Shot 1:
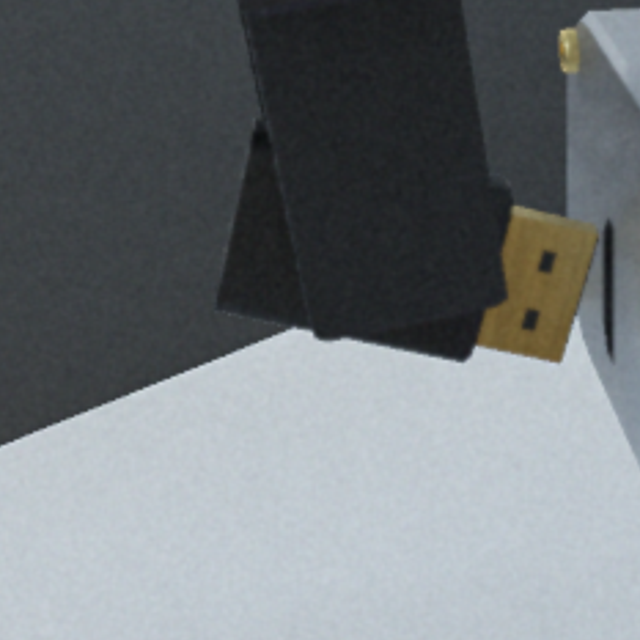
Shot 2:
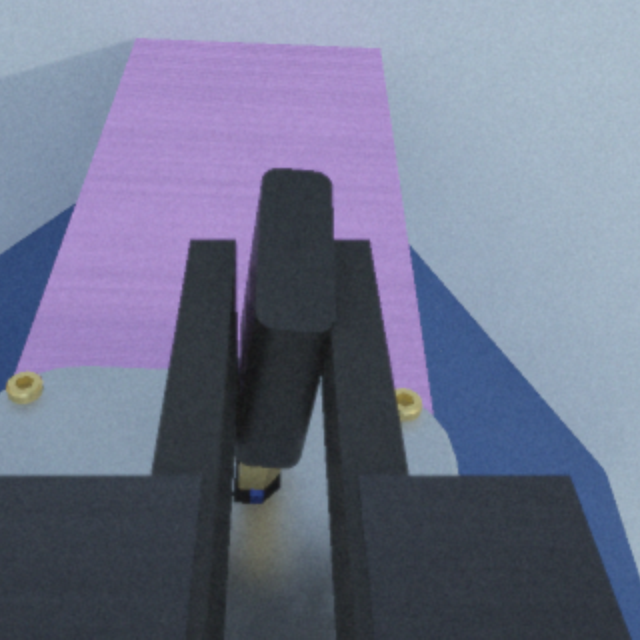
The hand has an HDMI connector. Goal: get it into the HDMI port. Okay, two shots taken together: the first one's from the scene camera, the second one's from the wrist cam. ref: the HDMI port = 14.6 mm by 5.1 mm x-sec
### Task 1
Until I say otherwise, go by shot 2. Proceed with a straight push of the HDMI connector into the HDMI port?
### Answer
No. Swing the HDMI connector's tail end 4.4 degrees left and 16.1 degrees farther from the camera, pivoting on its leading end. Then slide it straight in.
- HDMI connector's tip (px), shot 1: (578, 291)
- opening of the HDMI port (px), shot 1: (608, 287)
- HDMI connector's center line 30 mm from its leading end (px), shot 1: (273, 224)
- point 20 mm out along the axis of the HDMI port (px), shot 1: (405, 303)
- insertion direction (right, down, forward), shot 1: [0.97, -0.10, 0.23]
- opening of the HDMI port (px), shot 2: (259, 450)
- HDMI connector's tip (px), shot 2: (261, 429)
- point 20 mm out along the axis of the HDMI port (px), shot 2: (264, 310)
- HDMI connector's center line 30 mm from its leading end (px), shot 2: (291, 269)
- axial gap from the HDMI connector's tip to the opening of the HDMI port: 3.0 mm
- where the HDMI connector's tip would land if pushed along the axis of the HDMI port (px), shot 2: (260, 449)
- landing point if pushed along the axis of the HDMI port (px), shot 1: (608, 289)
